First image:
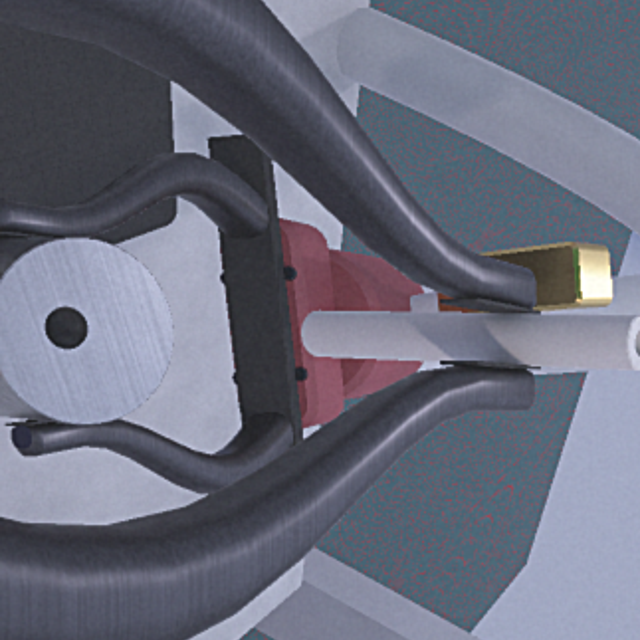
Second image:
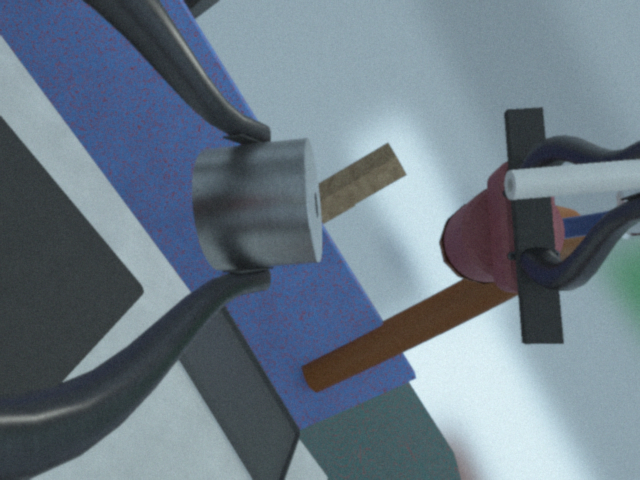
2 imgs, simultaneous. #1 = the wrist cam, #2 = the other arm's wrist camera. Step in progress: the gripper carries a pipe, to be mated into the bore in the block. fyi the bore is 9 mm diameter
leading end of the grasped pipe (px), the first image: (319, 333)
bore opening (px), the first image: (66, 328)
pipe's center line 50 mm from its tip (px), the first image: (541, 340)
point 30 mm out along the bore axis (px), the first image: (167, 331)
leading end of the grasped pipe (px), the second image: (510, 185)
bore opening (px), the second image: (316, 205)
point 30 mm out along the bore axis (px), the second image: (406, 196)
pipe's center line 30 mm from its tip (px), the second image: (612, 176)
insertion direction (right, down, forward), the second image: [-0.99, 0.08, 0.09]
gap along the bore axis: 60.0 mm
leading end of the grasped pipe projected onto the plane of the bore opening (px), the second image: (313, 203)
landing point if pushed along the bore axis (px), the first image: (108, 326)
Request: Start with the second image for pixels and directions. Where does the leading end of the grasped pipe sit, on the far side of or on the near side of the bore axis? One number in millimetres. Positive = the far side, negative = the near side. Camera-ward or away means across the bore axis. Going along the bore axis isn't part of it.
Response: -9.1
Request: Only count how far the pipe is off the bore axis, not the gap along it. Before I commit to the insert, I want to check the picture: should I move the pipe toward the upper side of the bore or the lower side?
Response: Move it toward the lower side in the picture.
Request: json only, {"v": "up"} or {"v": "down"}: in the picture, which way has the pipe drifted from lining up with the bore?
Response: {"v": "up"}
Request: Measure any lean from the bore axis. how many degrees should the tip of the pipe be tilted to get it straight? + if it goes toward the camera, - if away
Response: -2°
